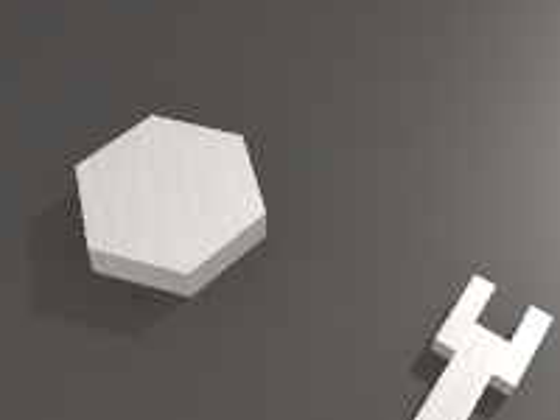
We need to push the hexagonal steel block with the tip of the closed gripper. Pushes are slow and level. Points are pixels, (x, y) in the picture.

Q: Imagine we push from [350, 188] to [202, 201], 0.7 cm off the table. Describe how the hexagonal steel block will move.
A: It slides along with almost no turn.
